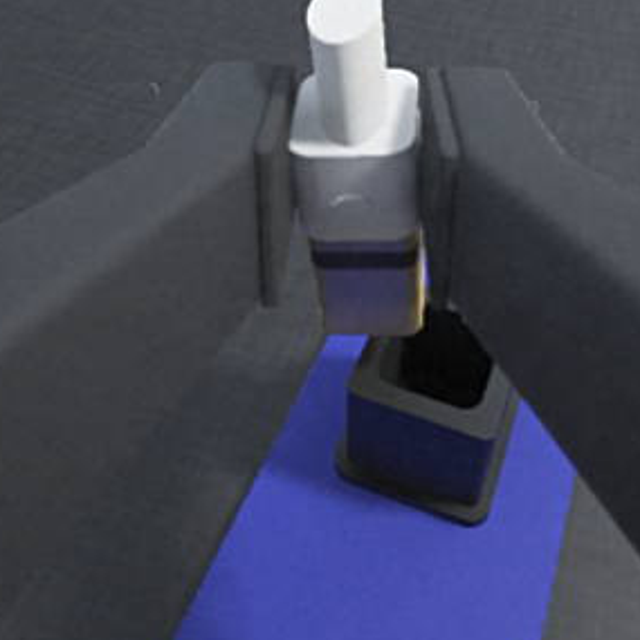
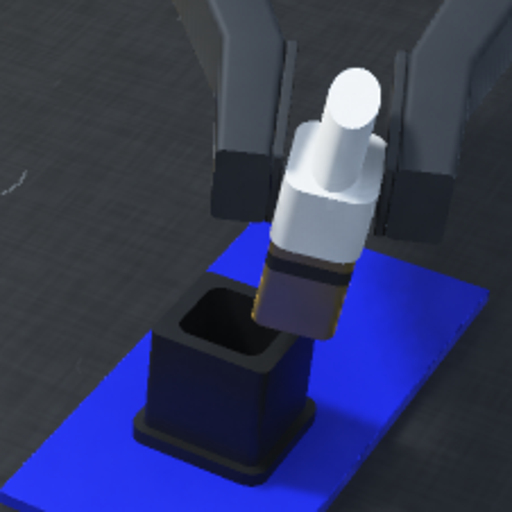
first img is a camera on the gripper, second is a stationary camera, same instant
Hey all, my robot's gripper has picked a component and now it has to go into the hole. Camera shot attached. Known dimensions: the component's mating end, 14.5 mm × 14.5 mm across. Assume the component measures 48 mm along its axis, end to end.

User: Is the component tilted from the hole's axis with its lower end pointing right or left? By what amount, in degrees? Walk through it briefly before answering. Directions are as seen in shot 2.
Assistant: Lower end at (296, 307)
30 mm back along its center line: (331, 181)
If it were straight, that would be at (315, 167)
The difference has a component of 17.5 px right
At about 6.13 px/mm, that's 17.5 / 6.13 = 2.9 mm
Its rear end leans asin(2.9 / 30) = 6° that way, so its lower end points left
So: Left, 6 deg
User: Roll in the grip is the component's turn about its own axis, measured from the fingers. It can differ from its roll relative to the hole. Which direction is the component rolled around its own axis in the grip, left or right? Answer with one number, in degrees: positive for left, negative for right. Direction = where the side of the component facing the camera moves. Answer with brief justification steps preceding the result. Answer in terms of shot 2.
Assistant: Across its lower end, its midline runs from (257, 297) to (335, 317)
Square in the fingers, that would run from (257, 299) to (336, 315)
So it's rolled about 4° left
So: 4
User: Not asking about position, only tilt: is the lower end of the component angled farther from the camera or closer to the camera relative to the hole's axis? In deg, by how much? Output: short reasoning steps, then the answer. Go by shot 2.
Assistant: Lower end at (296, 307)
30 mm back along its center line: (331, 181)
If it were straight, that would be at (315, 167)
The difference has a component of 10.5 px closer to the camera
At about 3.2 px/mm, that's 10.5 / 3.2 = 3.3 mm
Its rear end leans asin(3.3 / 30) = 6° that way, so its lower end points farther from the camera
So: Farther, 6 deg
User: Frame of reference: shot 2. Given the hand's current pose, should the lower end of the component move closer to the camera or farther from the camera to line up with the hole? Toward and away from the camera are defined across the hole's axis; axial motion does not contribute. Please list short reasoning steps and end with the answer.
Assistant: Shot 2: lower end at (296, 307), hole at (235, 320)
Shot 1: lower end at (375, 300), hole at (441, 352)
Let g be the gap along the axis, d the offset away from shot 2's camera, and s the offset to the right in shot 2
s ≈ 10.3 mm
In shot 2 it looks 3.6 mm out along the axis: 0.8 g + 0.6 d - 0.01 s = 3.6
In shot 1 it looks 6.0 mm out along the axis: 0.56 g - 0.81 d - 0.15 s = 6.0
Solving: g = 7.6 mm, d = -4.0 mm
So: Farther
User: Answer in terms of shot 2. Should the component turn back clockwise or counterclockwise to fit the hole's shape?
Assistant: clockwise
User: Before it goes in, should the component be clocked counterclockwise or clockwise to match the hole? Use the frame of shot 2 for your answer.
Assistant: clockwise
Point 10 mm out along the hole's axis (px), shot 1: (446, 313)
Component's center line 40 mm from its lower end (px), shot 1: (351, 70)
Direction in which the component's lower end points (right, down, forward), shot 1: [0.06, 0.80, 0.59]
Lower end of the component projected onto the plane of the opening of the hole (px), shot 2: (292, 341)
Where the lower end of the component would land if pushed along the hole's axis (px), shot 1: (373, 329)
